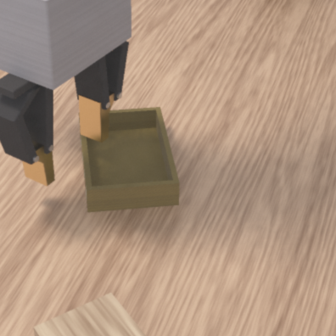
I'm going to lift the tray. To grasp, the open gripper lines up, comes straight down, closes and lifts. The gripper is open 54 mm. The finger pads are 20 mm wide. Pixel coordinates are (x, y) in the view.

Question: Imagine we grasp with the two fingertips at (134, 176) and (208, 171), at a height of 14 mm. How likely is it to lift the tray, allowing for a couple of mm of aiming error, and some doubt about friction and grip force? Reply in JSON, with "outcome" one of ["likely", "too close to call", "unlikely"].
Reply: {"outcome": "likely"}
